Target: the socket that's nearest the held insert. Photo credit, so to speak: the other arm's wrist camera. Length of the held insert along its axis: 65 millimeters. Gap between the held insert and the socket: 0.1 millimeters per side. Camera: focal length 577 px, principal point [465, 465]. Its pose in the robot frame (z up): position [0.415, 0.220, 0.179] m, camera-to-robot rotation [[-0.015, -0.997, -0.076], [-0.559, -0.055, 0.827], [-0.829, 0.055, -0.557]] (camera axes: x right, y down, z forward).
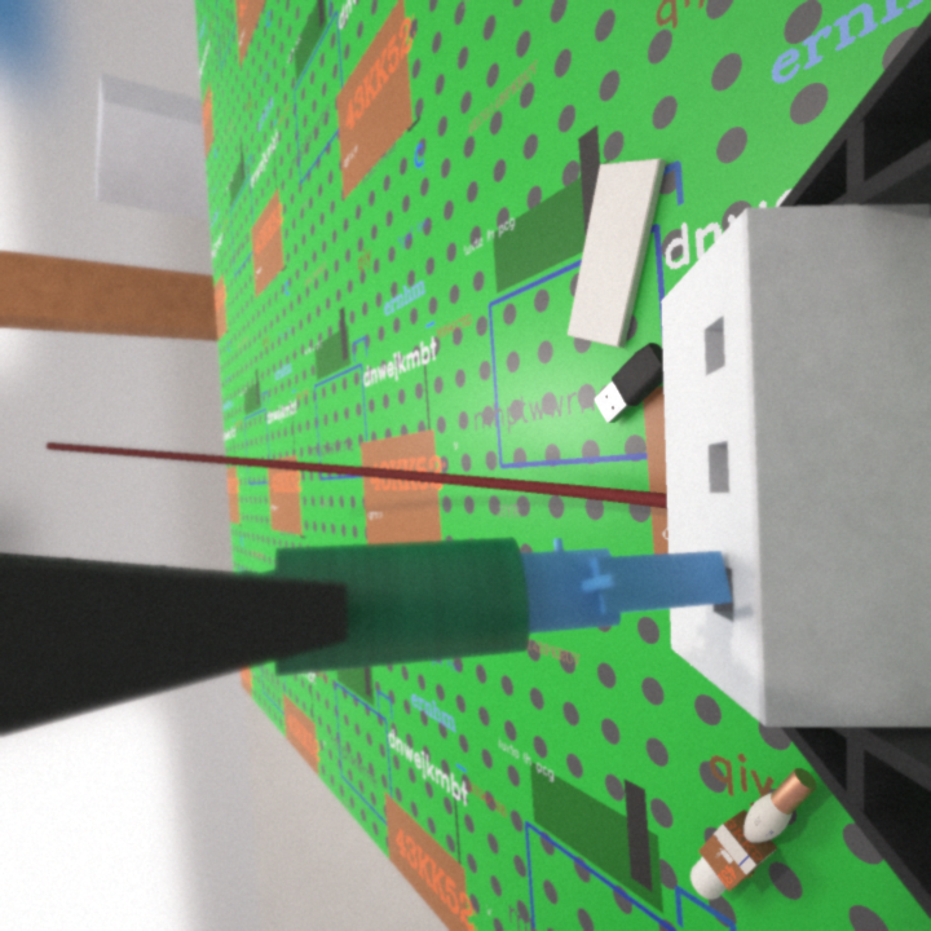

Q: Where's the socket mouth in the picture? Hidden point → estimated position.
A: [722, 591]
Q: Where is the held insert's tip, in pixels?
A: [711, 578]
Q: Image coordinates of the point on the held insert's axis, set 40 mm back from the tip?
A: [392, 602]
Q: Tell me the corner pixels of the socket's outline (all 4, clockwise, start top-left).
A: [711, 562], [732, 568], [734, 622], [713, 611]
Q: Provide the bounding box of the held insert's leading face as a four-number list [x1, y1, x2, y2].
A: [691, 550, 733, 606]
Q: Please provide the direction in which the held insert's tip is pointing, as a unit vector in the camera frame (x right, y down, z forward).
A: [0.97, -0.01, 0.26]
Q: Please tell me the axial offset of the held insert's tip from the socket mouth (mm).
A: 1 mm
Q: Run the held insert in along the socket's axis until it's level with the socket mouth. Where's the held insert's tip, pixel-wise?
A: [722, 578]
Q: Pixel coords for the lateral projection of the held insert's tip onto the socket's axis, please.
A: [711, 591]
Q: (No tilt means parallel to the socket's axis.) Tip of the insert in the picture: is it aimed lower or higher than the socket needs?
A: higher
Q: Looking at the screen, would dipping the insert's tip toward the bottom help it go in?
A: Yes
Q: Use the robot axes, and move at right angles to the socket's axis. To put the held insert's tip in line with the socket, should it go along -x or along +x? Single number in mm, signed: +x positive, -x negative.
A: -2
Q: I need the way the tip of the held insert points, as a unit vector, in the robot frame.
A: [-0.02, -0.33, -0.94]
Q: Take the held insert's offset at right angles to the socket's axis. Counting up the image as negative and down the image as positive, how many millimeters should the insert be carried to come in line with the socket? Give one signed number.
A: +2 mm
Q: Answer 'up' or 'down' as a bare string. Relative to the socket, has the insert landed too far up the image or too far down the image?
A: up
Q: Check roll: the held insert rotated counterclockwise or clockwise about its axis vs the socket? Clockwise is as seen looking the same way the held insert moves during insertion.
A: counterclockwise
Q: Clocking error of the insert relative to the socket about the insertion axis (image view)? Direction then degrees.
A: CCW 14.3 deg
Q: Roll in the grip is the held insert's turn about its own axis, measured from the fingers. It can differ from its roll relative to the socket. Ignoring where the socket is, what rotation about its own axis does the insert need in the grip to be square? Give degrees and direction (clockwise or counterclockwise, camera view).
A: 7.9° clockwise
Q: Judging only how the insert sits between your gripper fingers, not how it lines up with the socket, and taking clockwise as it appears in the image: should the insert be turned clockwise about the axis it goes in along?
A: Yes
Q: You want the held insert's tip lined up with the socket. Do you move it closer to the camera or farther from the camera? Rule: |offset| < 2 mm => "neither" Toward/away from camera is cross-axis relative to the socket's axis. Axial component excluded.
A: neither
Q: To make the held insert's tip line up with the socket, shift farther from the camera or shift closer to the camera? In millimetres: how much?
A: 0 mm
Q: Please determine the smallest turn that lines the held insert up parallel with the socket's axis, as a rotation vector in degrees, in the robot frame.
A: [-17, -1, 1]
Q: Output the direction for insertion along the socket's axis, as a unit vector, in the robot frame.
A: [0.00, -0.59, -0.81]
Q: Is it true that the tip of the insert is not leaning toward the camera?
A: Yes
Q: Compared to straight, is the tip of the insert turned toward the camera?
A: No
